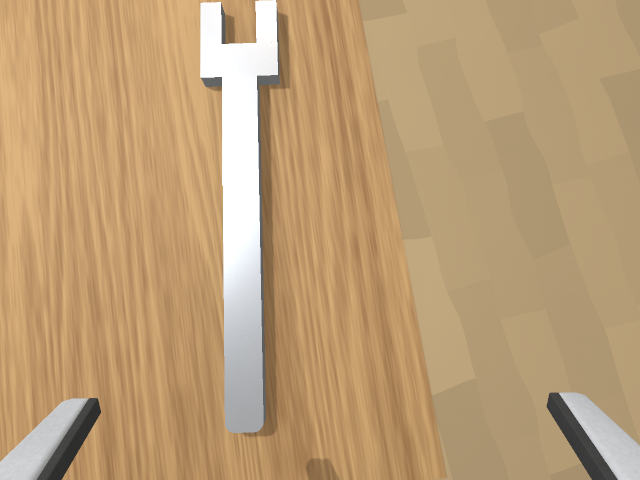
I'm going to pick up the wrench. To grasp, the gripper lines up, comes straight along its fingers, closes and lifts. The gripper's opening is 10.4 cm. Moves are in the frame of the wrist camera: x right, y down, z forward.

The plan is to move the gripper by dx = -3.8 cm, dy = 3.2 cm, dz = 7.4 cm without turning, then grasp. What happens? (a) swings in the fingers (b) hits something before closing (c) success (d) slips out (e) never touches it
e
